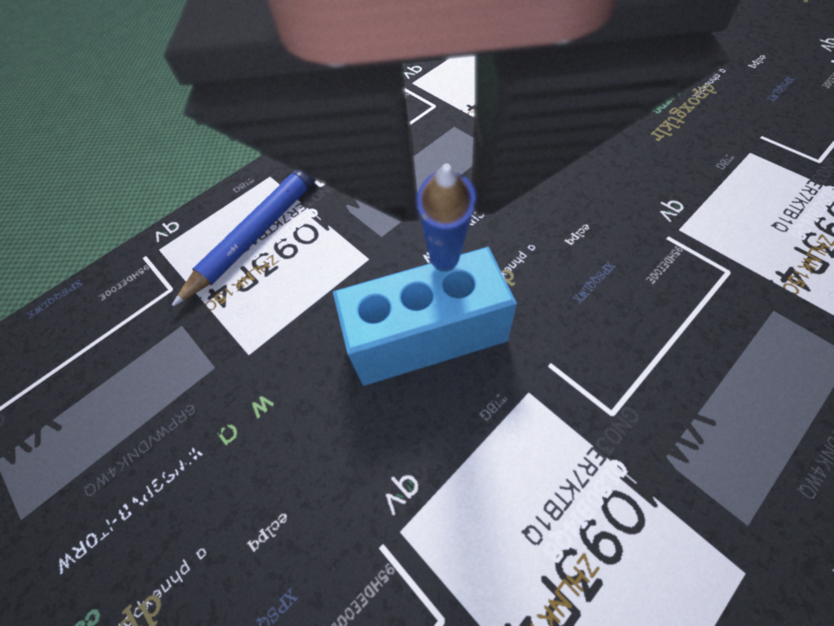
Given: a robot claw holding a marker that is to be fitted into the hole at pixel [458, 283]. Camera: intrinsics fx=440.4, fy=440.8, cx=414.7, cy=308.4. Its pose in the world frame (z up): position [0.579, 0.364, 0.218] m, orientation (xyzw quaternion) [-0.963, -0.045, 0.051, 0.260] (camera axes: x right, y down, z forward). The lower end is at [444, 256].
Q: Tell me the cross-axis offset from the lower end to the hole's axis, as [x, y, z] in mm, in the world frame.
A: [7.7, -12.0, 0.0]
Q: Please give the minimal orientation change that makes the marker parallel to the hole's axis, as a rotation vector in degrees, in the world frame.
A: [-29, -3, 0]
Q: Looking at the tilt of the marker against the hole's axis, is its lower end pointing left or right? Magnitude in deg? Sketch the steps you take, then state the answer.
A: Lower end at [444, 256]
50 mm back along its center line: [445, 237]
If it were straight, that would be at [442, 178]
The difference has a component of 2.6 px right
At about 2.64 px/mm, that's 2.6 / 2.64 = 1.0 mm
Its back end leans asin(1.0 / 50) = 1° that way, so its lower end points left
Final answer: left, 1°
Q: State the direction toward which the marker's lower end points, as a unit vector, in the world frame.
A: [-0.06, 0.48, -0.87]
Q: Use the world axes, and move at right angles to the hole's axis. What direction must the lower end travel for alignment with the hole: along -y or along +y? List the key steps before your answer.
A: Move right ≈ 6.7 mm, along [1.00, 0.08, 0.00]
Move to the far side ≈ -12.6 mm, along [-0.08, 1.00, 0.00]
y: 6.7 × 0.08 + -12.6 × 1.0 = -12.1 mm
Final answer: -y
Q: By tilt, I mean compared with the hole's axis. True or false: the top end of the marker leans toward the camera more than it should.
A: True
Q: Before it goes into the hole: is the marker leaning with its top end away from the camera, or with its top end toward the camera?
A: toward
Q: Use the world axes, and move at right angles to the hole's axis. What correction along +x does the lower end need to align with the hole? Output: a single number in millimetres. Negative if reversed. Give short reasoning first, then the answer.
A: Move right ≈ 6.7 mm, along [1.00, 0.08, 0.00]
Move to the far side ≈ -12.6 mm, along [-0.08, 1.00, 0.00]
x: 6.7 × 1.0 + -12.6 × -0.08 = 7.7 mm
Final answer: 7.7
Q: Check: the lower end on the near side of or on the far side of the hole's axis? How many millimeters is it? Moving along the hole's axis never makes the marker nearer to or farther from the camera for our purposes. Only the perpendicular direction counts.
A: far side, 12.6 mm
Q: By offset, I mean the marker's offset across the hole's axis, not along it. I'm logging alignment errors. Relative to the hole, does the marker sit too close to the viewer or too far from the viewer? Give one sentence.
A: It sits too far from the viewer.
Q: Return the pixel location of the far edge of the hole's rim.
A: [458, 270]
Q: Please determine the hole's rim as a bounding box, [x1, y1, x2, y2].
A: [442, 270, 475, 297]
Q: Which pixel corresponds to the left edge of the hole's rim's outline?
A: [442, 283]
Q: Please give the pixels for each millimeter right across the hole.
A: 2.1
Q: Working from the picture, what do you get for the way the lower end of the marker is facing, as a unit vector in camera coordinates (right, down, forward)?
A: [0.06, 0.02, 1.00]
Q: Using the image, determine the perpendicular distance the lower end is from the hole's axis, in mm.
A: 14.2 mm
